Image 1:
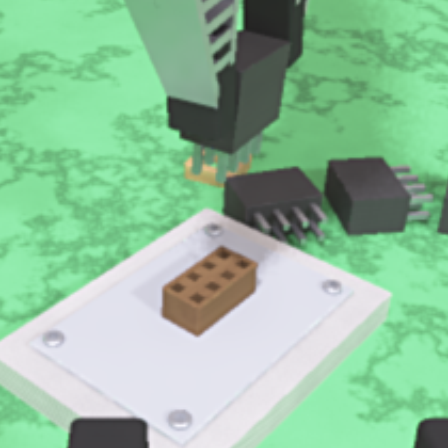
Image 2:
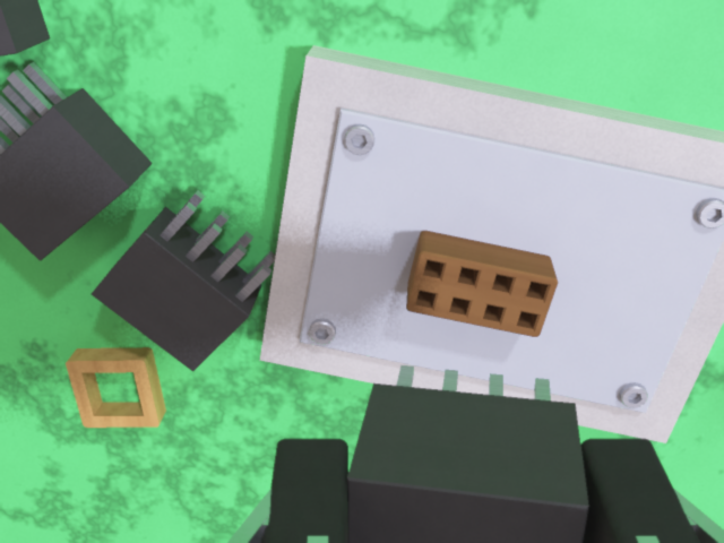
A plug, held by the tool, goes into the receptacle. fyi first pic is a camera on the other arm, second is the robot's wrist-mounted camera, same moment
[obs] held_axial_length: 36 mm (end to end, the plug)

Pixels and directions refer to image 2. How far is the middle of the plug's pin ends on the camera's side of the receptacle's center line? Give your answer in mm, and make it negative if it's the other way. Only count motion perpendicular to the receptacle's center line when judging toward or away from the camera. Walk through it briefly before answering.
Image 2: leading end at (472, 396), receptacle at (480, 296)
Image 1: leading end at (226, 162), receptacle at (210, 274)
Let g be the gap along the axis, d the offset away from image 2's camera, and s the offset to the right in image 2
s ≈ -3.5 mm
In image 2 it looks 17.9 mm out along the axis: 0.48 g + 0.87 d + 0.02 s = 17.9
In image 1 it looks 34.1 mm out along the axis: 0.8 g + 0.18 d - 0.57 s = 34.1
Solving: g = 40.5 mm, d = -1.7 mm
So: 1.7

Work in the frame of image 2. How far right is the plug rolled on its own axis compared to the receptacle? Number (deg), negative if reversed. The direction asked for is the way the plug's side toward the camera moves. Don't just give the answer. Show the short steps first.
Across its leading end, its midline runs from (400, 388) to (546, 403)
Matched to the receptacle, that would run from (401, 377) to (543, 414)
So it's rolled about 11° left
So: -11

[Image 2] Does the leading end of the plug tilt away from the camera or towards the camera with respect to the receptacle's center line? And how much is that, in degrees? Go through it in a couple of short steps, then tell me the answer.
Leading end at (472, 396)
30 mm back along its center line: (463, 511)
If it were straight, that would be at (480, 516)
The difference has a component of 5.1 px towards the camera
At about 5.09 px/mm, that's 5.1 / 5.09 = 1.0 mm
Its tail end leans asin(1.0 / 30) = 2° that way, so its leading end points away from the camera
So: Away, 2°

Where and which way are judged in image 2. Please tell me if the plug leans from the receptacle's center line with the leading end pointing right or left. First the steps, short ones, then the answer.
Leading end at (472, 396)
30 mm back along its center line: (463, 511)
If it were straight, that would be at (480, 516)
The difference has a component of 16.7 px left
At about 6.8 px/mm, that's 16.7 / 6.8 = 2.5 mm
Its tail end leans asin(2.5 / 30) = 5° that way, so its leading end points right
So: Right

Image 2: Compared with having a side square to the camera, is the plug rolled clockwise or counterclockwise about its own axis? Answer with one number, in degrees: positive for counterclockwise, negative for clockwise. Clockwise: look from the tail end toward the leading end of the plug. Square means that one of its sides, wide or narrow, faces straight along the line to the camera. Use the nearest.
0
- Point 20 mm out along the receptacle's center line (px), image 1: (213, 223)
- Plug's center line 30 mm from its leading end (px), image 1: (238, 67)
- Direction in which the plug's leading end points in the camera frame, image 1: [-0.08, 0.86, 0.51]
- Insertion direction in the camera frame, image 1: [-0.02, 0.82, 0.57]
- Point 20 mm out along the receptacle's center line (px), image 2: (485, 342)
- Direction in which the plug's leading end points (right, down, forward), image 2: [0.17, -0.43, 0.89]
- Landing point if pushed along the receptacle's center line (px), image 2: (464, 290)
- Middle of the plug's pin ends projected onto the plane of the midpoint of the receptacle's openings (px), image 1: (219, 269)
